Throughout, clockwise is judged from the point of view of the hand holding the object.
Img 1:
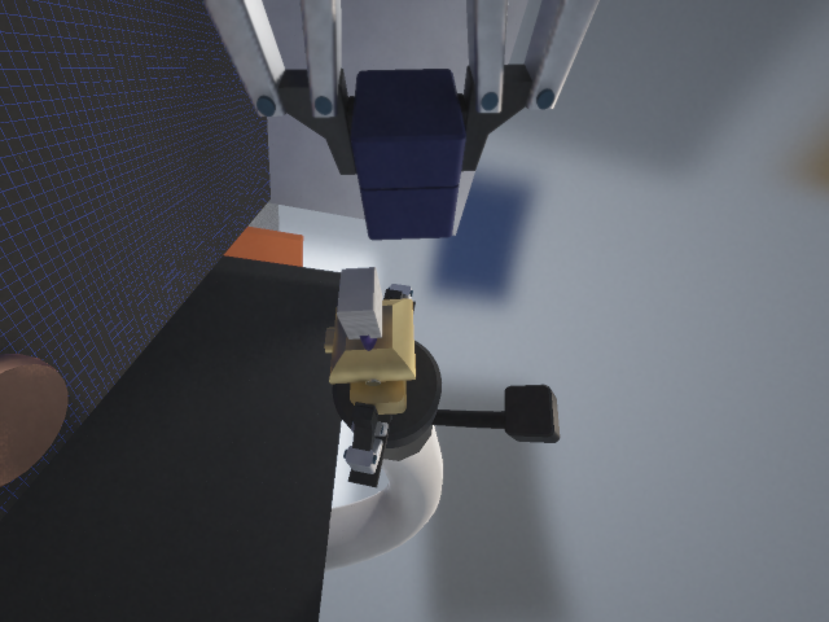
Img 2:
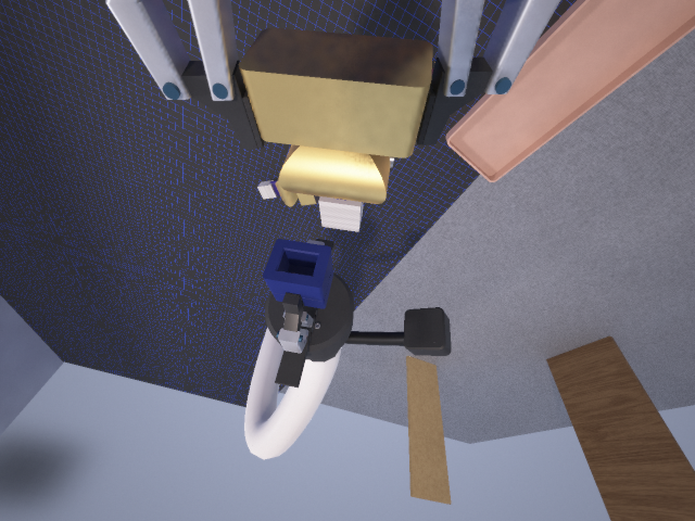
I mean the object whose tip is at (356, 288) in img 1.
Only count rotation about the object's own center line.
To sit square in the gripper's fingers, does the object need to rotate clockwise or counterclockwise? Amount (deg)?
Counterclockwise, 12°
